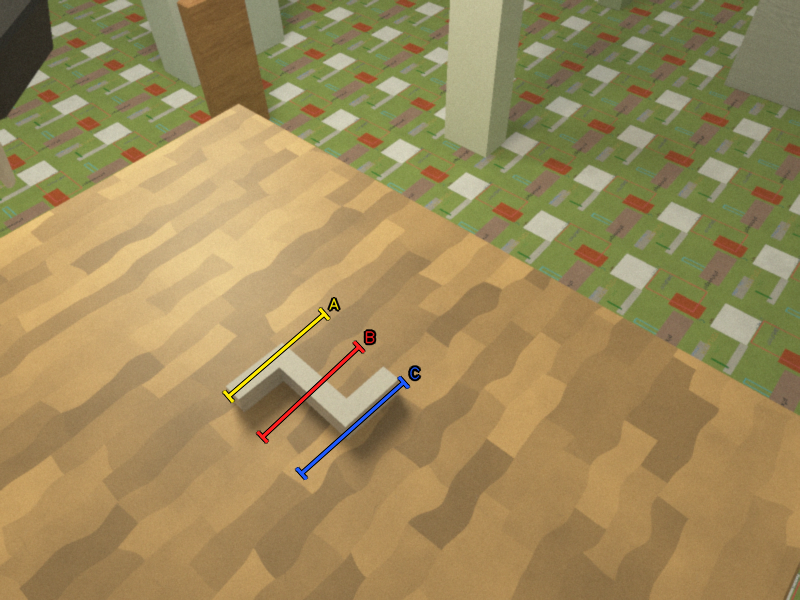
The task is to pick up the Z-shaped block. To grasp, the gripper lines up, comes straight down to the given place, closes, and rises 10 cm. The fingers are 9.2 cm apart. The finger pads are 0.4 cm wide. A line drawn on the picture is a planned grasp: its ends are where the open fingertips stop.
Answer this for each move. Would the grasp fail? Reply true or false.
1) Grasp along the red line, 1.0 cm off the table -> false
